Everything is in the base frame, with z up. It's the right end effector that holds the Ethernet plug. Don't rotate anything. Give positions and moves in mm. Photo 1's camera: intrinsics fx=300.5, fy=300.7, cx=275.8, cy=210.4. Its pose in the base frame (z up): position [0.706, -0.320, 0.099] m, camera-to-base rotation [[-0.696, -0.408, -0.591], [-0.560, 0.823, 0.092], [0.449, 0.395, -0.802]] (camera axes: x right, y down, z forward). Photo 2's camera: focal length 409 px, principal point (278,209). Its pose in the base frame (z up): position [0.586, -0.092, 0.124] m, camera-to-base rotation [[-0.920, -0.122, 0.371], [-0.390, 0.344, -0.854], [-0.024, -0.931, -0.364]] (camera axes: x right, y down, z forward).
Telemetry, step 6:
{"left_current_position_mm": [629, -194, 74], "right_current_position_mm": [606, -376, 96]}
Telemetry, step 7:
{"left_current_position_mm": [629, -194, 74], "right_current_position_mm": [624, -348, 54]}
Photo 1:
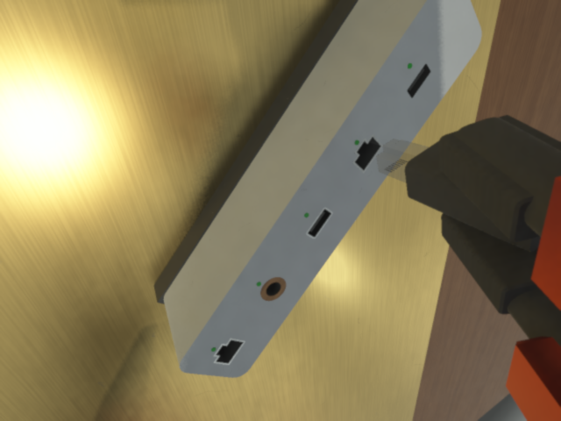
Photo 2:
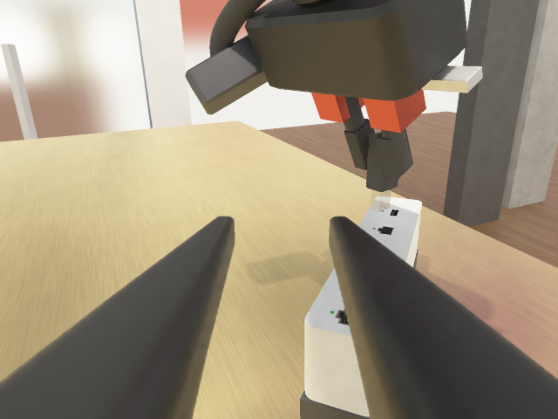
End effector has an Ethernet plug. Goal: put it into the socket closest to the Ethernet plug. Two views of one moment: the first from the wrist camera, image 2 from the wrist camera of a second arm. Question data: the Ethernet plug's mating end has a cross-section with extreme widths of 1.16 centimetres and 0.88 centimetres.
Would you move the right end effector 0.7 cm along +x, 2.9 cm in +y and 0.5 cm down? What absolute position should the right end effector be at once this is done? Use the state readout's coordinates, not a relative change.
[631, -319, 49]
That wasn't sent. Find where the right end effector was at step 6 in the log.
[606, -376, 96]
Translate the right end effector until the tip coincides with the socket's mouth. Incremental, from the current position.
[-5, 0, -15]
